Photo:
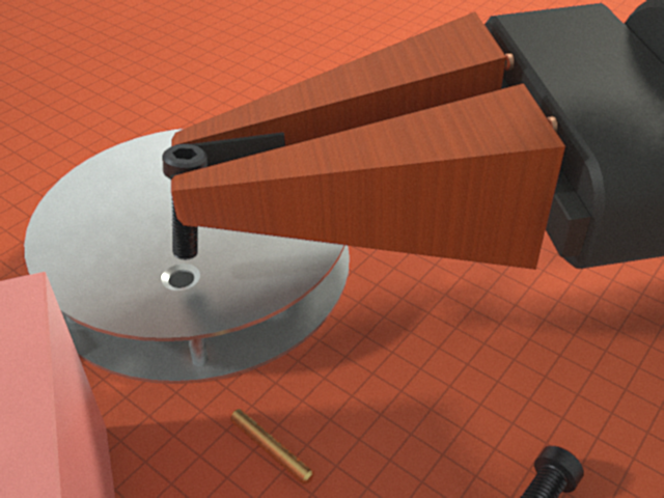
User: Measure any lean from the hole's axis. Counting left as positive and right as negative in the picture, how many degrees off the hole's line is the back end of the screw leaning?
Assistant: -8°
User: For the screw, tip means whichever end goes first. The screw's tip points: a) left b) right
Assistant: a
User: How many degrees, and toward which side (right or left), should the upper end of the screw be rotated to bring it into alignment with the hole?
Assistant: 8° to the left
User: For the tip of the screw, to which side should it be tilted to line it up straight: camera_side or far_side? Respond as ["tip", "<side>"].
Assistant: ["tip", "far_side"]
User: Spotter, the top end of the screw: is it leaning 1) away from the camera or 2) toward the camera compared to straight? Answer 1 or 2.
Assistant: 1
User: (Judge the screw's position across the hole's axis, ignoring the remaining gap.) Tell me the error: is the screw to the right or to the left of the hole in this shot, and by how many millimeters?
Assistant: To the right, 2.8 millimeters
